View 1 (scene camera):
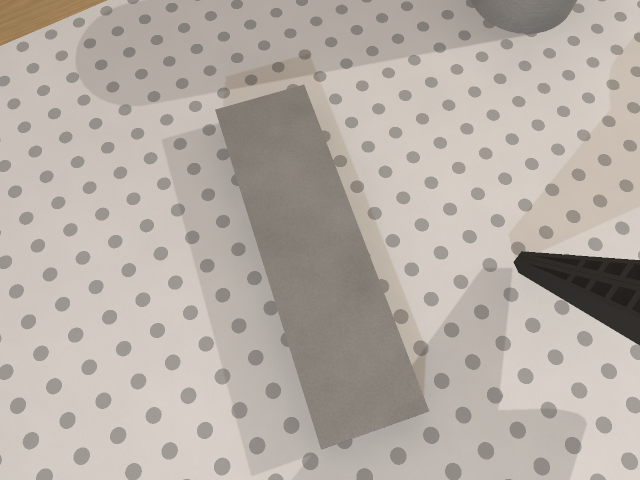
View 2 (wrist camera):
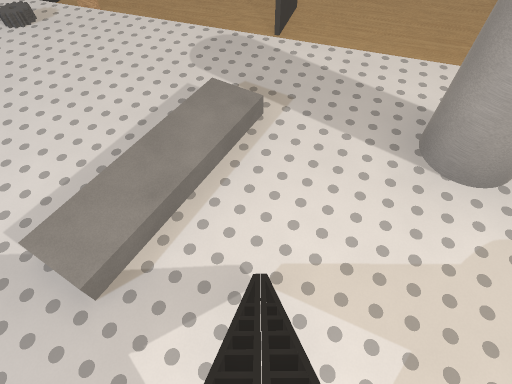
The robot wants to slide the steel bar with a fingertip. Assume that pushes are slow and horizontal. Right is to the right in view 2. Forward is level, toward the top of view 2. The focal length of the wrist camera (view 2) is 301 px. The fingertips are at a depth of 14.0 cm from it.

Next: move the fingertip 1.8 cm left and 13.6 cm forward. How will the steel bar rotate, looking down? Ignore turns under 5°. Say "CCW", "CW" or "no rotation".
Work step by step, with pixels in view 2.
The push goes from (260, 281) to (234, 100).
In view 2, it goes mostly up.
The center of mass is at (166, 164).
The push's line passes right of the center of mass.
Pushing up, right of the center of mass, turns it counterclockwise.
Answer: CCW

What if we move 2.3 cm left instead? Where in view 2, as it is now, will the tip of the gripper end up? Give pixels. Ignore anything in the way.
(210, 281)

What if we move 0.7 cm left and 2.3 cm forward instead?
(246, 236)
